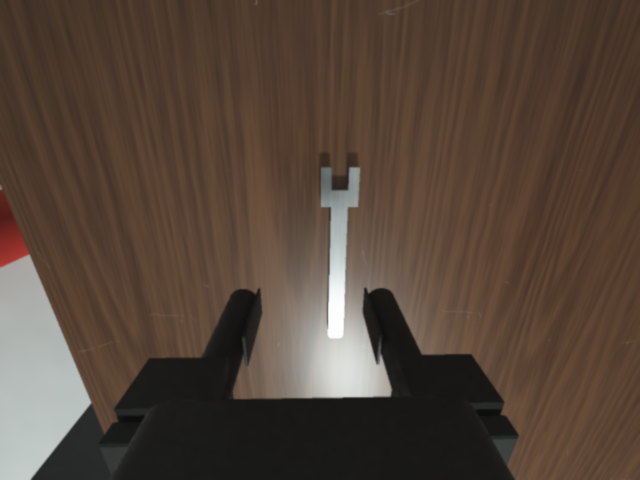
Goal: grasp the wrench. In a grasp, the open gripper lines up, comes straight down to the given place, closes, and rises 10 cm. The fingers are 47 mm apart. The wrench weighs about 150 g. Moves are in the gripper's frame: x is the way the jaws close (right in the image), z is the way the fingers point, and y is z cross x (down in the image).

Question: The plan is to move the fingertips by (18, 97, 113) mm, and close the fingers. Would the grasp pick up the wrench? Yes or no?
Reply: Yes
